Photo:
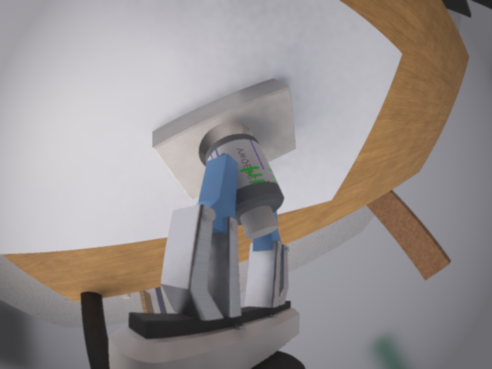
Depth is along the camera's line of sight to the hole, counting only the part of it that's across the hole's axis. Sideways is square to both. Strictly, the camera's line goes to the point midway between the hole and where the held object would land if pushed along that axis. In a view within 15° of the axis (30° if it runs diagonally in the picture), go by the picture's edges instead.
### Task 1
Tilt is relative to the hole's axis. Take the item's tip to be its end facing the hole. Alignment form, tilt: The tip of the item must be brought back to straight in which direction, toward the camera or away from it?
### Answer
The tip must be brought back 13.3° away from the camera.
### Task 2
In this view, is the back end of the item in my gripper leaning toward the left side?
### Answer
Yes
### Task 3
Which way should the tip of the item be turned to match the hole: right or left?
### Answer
Left
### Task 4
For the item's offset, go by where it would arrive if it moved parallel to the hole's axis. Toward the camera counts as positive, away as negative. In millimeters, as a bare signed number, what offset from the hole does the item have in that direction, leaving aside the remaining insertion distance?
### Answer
6.5
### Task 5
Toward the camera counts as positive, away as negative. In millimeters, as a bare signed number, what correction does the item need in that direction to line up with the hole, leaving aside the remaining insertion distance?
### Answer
-6.5
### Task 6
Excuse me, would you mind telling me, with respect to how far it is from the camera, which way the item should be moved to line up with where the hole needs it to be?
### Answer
Farther from the camera
